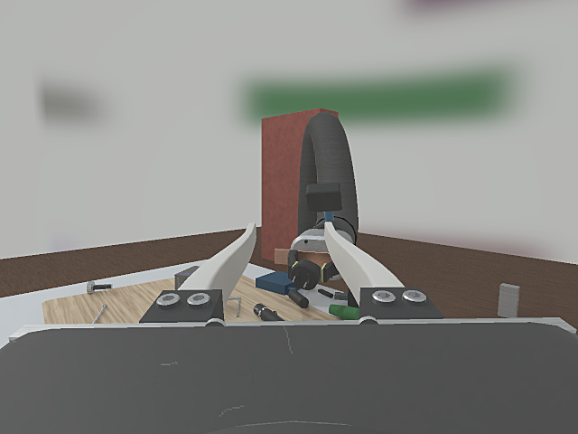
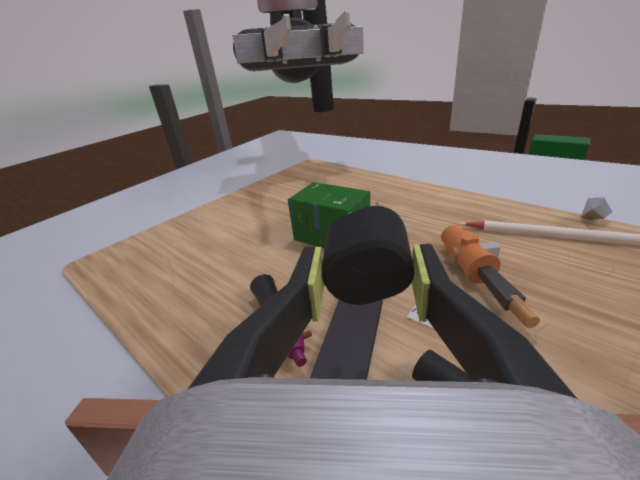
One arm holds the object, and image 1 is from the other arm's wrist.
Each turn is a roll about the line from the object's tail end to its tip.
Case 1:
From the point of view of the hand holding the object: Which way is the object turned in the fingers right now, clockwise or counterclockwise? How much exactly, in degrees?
22° counterclockwise
